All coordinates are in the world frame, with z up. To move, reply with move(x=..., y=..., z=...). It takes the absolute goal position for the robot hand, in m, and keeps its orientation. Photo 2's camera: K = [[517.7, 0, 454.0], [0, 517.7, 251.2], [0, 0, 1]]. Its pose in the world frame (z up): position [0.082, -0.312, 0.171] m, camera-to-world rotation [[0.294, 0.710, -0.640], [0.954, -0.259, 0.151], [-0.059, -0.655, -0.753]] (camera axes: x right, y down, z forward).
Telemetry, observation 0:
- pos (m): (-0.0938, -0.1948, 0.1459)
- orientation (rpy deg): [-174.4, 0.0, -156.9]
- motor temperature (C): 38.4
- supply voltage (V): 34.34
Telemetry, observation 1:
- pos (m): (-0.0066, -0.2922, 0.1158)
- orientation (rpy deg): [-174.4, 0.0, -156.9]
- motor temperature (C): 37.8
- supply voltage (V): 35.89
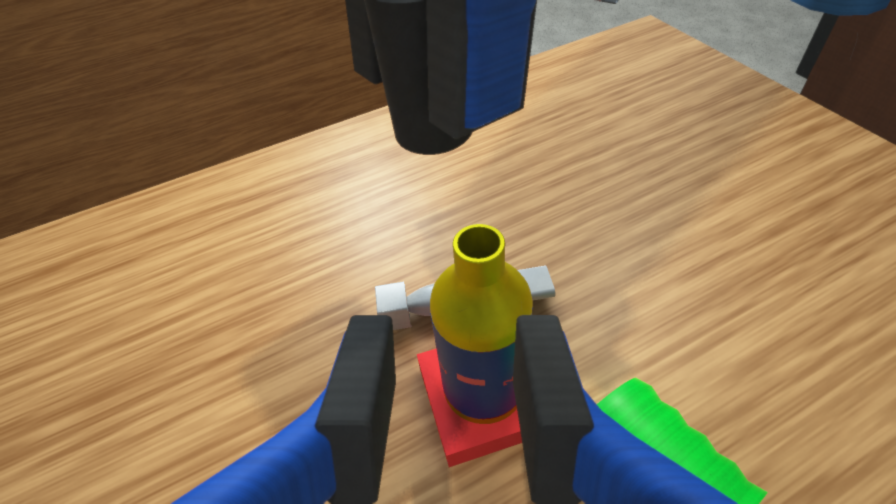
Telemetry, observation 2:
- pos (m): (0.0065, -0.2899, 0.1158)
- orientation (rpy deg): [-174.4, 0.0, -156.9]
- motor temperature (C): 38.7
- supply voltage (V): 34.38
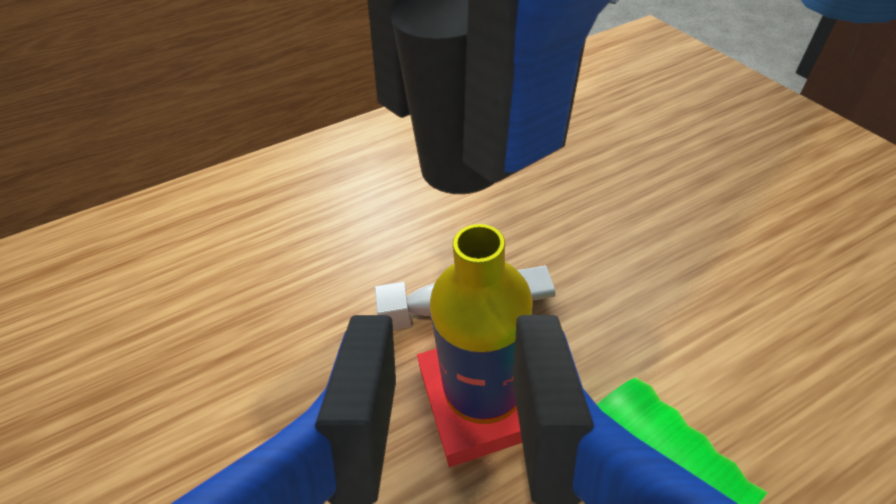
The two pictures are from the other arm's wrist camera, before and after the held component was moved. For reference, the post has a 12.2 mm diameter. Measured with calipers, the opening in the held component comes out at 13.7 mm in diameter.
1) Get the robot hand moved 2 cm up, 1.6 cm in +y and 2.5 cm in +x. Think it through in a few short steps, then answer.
Now at (0.0065, -0.2899, 0.1158)
Move by (0.0250, 0.0160, 0.0200)
x: 0.0065 + 0.0250 = 0.0315
y: -0.2899 + 0.0160 = -0.2739
z: 0.1158 + 0.0200 = 0.1358
Answer: move(x=0.0315, y=-0.2739, z=0.1358)
